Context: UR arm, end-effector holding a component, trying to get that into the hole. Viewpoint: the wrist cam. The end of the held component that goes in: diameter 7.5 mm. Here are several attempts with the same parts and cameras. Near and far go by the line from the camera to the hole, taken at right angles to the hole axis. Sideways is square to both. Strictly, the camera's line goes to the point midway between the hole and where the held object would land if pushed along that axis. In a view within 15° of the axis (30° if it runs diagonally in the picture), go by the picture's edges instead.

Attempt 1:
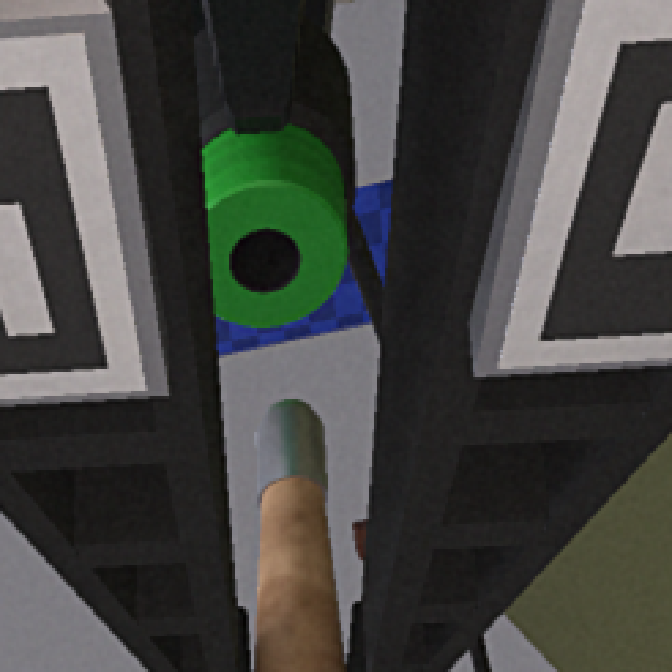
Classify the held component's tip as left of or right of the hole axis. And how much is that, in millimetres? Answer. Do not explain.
Right, 2.1 mm
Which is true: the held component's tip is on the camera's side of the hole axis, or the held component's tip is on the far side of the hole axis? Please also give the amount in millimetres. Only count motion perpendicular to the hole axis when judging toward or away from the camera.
Camera's side, 0.2 mm
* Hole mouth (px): (265, 262)
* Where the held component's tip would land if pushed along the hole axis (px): (283, 259)

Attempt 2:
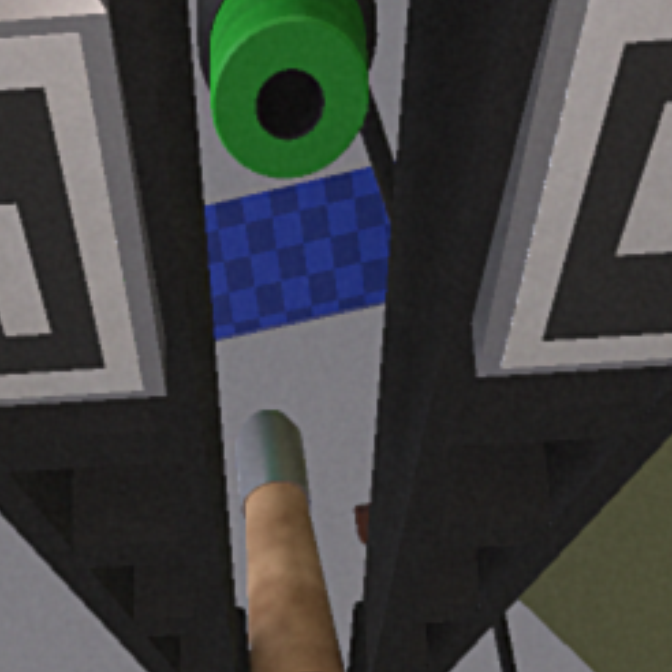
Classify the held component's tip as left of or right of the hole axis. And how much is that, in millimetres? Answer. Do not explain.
Left, 4.1 mm
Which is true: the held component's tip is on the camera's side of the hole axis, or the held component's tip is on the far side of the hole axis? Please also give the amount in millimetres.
Far side, 1.4 mm
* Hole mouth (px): (289, 105)
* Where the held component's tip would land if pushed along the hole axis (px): (256, 120)

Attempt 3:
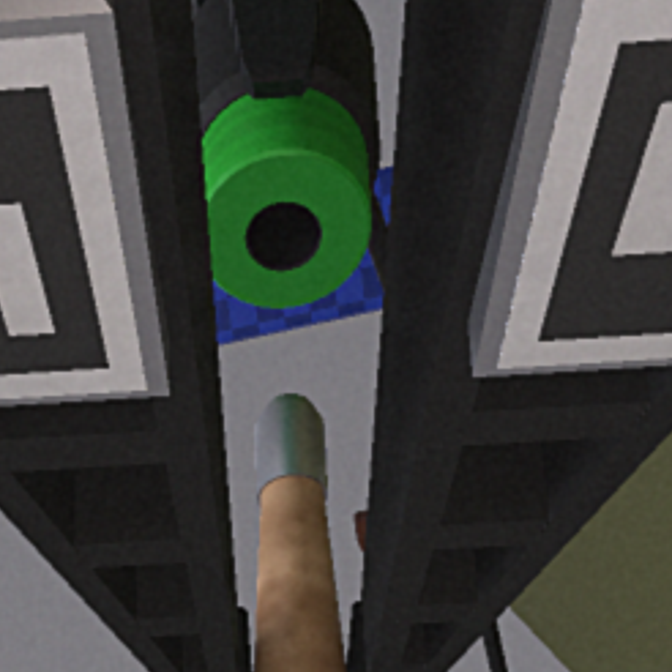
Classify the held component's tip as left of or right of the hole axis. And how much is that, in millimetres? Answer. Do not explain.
Left, 0.2 mm
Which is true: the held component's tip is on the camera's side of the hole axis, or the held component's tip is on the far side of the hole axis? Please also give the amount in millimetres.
Far side, 4.7 mm
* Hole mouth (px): (283, 237)
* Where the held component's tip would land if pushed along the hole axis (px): (283, 275)

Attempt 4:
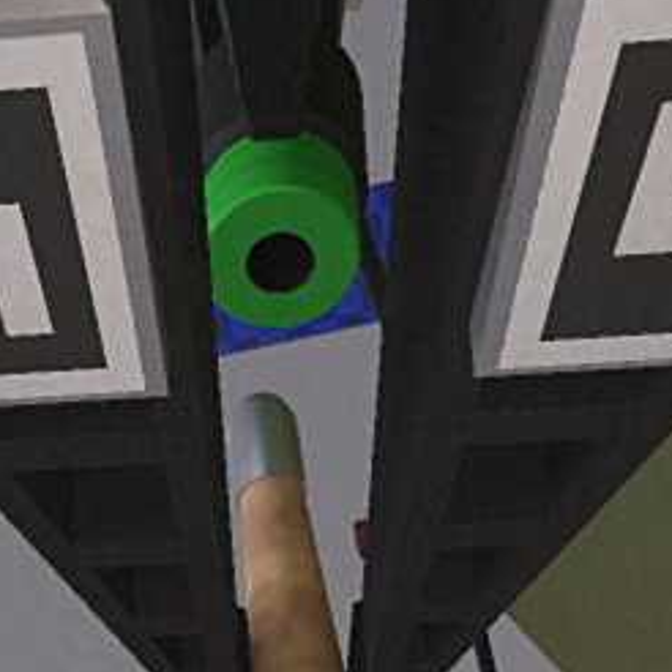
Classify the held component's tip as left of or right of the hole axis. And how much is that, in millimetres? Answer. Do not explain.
Left, 2.9 mm
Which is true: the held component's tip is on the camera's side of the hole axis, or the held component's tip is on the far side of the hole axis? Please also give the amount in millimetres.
Camera's side, 6.0 mm
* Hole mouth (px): (280, 264)
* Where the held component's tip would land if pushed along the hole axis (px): (253, 219)

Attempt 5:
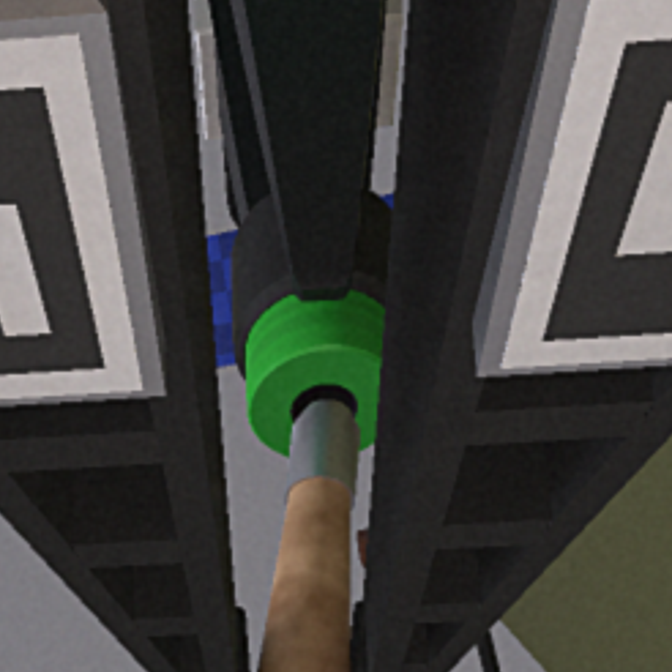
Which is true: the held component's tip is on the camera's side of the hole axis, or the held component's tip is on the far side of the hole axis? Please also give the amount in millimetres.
Camera's side, 11.5 mm
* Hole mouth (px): (324, 409)
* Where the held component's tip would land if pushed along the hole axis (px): (323, 332)

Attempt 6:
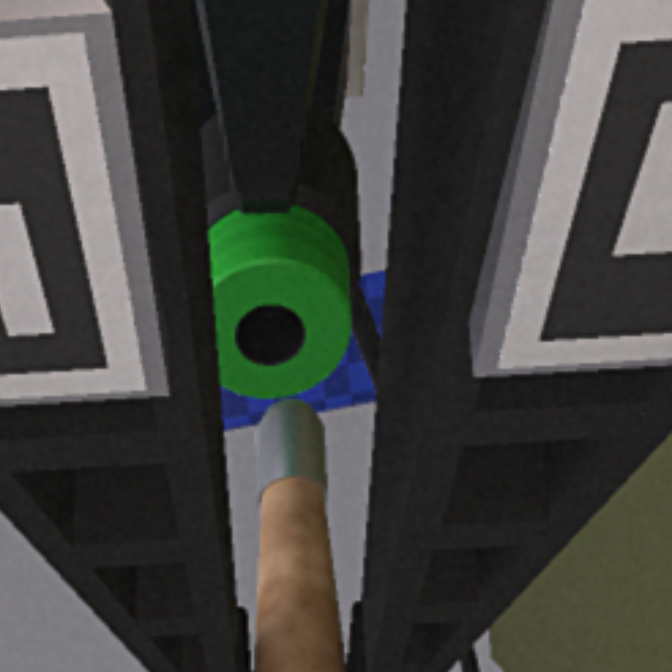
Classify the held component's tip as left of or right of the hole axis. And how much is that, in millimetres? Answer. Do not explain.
Right, 2.0 mm
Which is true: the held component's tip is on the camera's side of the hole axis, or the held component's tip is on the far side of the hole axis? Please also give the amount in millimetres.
Camera's side, 3.3 mm
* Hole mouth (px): (270, 335)
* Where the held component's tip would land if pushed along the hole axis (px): (287, 310)

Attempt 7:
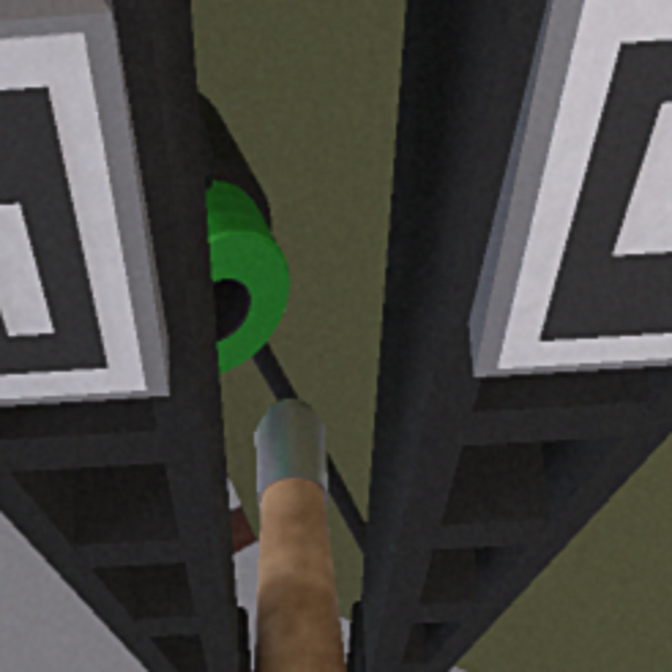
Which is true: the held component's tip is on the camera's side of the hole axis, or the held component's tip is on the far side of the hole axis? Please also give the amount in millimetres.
Camera's side, 4.5 mm
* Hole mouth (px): (218, 311)
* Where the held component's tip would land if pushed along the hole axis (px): (214, 277)

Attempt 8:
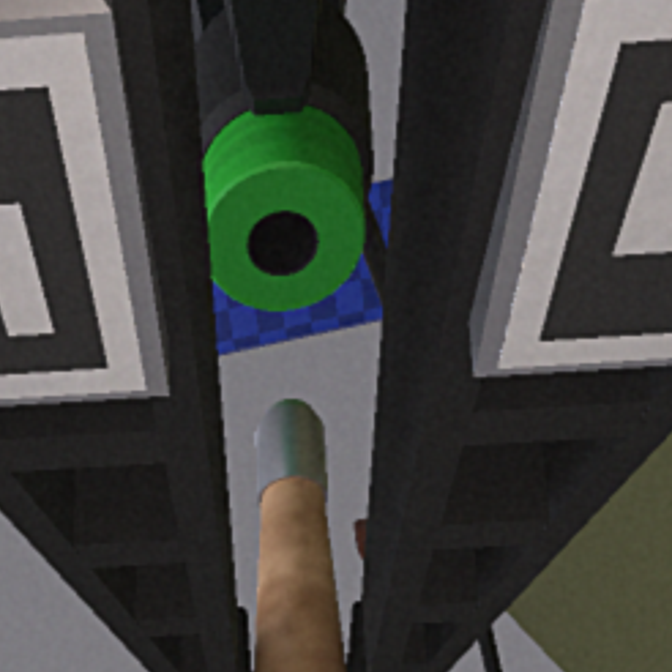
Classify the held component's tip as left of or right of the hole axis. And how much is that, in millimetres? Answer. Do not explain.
0.0 mm
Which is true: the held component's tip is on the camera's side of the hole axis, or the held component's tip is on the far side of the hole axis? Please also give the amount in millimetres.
0.0 mm
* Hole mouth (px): (282, 244)
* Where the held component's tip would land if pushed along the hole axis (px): (282, 244)
